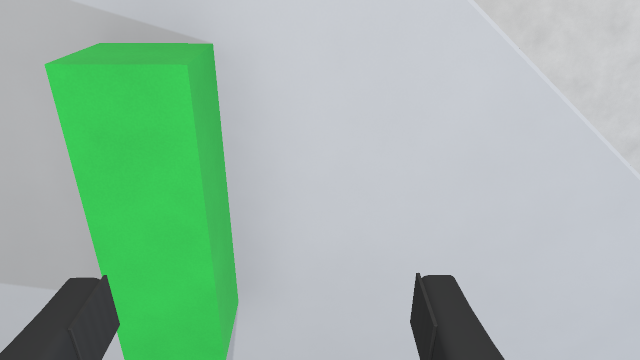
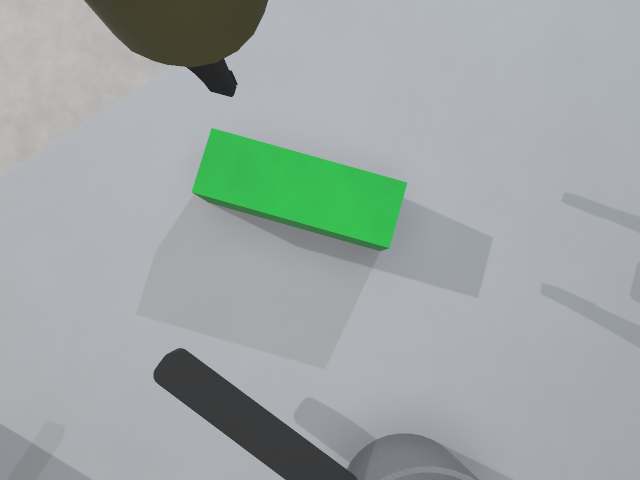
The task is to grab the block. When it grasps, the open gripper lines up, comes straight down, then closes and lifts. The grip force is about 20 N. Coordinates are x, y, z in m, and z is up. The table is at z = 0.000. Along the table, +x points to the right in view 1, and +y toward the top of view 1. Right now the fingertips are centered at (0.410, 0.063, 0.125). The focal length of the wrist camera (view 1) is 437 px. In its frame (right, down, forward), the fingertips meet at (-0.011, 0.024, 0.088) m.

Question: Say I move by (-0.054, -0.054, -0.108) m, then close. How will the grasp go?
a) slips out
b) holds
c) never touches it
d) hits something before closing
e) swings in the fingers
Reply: b

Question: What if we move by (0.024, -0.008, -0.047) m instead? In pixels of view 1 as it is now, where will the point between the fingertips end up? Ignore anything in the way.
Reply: (360, 210)

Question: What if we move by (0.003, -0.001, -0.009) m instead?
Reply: (282, 274)

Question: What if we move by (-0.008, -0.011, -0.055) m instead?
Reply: (257, 208)

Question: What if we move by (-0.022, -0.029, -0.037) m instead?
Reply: (209, 288)
